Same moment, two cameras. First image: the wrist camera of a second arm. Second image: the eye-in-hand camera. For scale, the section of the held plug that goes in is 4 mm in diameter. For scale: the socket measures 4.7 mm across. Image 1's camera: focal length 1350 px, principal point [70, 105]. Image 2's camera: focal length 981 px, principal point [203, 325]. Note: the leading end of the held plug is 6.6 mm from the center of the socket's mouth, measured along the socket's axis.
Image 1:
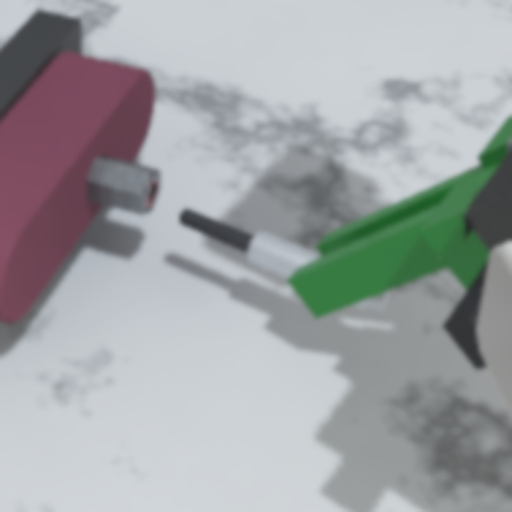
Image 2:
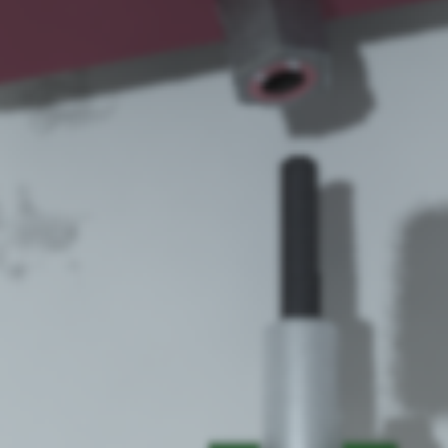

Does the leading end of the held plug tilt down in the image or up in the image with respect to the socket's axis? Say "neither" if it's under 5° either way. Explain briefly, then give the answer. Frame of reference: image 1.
Leading end at [181, 215]
30 mm back along its center line: [308, 269]
If it were straight, that would be at [318, 252]
The difference has a component of 18.9 px down in the image
At about 4.94 px/mm, that's 18.9 / 4.94 = 3.8 mm
Its tail end leans asin(3.8 / 30) = 7° that way, so its leading end points up in the image
Final answer: Up
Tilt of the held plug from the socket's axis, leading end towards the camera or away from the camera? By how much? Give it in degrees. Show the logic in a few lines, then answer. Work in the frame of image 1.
If it were straight, the held plug would be seen about 74° from end-on
It's seen about 67° from end-on
Its tail end leans 74 - 67 = 7° towards the camera, so its leading end points away from the camera
Final answer: Away, 7°
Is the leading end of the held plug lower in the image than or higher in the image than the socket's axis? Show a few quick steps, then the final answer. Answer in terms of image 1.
Leading end at [181, 215], socket at [152, 192]
Gap along the axis ≈ 6.6 mm
Pushed straight in, it lands at [153, 207]
Its miss has a component of 14.2 px down in the image
Scale that way ≈ 4.7 px/mm
Offset = 14.2 / 4.7 = 3.0 mm
Final answer: Lower
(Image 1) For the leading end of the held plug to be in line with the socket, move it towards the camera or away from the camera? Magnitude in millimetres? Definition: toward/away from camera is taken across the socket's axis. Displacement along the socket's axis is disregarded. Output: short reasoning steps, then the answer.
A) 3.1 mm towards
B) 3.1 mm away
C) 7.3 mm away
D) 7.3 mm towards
Image 1: leading end at [181, 215], socket at [152, 192]
Image 2: leading end at [298, 160], socket at [283, 82]
Let g be the gap along the axis, d the offset away from image 1's camera, and s the offset downward in image 1
s ≈ 3.0 mm
In image 1 it looks 7.2 mm out along the axis: 0.95 g + 0.3 d = 7.2
In image 2 it looks -0.1 mm across the axis (right is positive): 0.68 d - 0.73 s = -0.1
Solving: g = 6.6 mm, d = 3.1 mm
Final answer: A
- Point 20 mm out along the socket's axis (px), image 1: [242, 216]
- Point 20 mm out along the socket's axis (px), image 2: [323, 266]
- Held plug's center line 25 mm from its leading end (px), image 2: [301, 402]
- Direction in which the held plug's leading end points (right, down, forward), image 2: [0.02, -0.95, 0.31]
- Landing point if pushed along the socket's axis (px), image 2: [286, 104]
